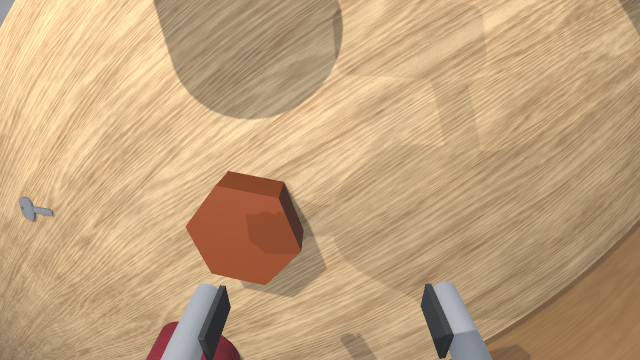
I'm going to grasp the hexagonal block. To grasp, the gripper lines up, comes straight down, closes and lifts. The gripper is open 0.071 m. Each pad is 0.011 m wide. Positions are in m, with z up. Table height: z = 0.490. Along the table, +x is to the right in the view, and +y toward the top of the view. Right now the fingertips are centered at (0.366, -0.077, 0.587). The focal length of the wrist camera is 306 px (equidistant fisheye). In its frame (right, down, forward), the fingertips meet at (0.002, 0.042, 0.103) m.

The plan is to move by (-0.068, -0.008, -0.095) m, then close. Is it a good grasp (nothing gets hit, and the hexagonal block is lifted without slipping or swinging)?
No.

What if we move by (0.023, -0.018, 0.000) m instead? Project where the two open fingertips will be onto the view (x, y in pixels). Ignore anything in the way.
(293, 333) and (465, 322)
